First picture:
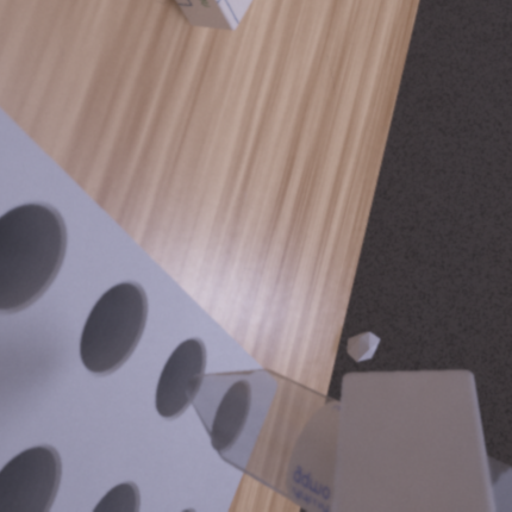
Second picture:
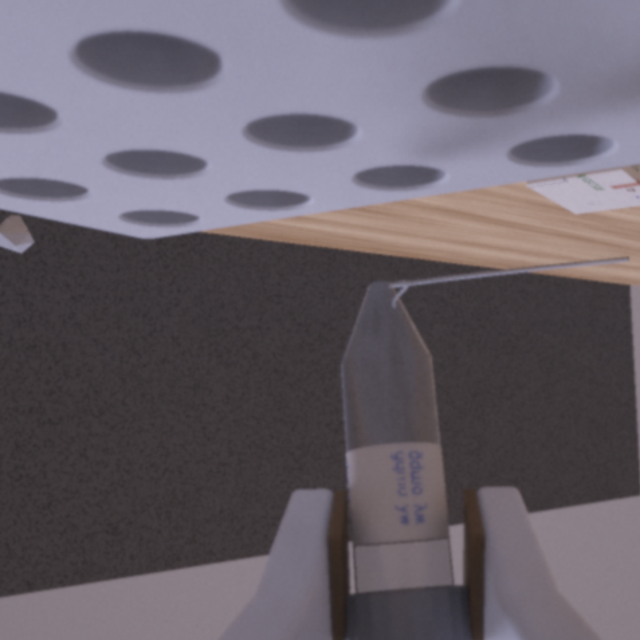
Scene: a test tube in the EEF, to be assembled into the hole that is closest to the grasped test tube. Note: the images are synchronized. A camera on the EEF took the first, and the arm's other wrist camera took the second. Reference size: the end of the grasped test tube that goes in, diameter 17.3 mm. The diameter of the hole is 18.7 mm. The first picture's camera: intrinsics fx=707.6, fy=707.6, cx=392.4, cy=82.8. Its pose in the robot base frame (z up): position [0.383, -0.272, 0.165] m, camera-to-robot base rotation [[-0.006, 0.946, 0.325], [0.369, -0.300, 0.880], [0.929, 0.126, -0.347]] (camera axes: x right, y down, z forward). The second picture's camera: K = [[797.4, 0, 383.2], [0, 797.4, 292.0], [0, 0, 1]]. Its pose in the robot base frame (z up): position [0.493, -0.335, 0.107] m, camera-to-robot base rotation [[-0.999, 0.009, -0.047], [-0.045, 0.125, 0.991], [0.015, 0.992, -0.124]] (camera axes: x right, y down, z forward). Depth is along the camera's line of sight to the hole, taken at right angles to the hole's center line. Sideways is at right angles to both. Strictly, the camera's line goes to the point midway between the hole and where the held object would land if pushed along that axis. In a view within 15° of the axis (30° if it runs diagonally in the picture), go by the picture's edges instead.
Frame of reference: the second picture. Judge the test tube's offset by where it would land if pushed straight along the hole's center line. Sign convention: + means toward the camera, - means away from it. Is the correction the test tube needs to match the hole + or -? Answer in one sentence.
The correction is -.
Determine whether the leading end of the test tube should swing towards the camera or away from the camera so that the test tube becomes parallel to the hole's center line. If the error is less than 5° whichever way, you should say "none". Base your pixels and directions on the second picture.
Towards
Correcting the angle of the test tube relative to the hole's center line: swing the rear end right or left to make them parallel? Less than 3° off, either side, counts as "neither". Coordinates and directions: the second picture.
Left
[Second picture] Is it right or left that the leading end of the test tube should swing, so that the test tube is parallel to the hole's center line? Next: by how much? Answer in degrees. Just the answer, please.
Right, 4°
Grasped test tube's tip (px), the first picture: (194, 385)
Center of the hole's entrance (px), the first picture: (115, 327)
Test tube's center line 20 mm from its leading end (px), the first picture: (268, 424)
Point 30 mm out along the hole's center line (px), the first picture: (235, 365)
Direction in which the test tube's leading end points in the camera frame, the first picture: [-0.83, -0.13, 0.54]
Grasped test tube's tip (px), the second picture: (380, 284)
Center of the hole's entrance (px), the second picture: (400, 178)
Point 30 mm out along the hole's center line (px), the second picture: (403, 325)
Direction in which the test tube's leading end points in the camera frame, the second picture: [-0.08, -0.94, 0.32]
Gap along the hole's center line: 22 mm
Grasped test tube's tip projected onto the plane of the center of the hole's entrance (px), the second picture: (378, 174)
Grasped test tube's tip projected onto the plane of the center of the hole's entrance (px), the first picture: (106, 356)
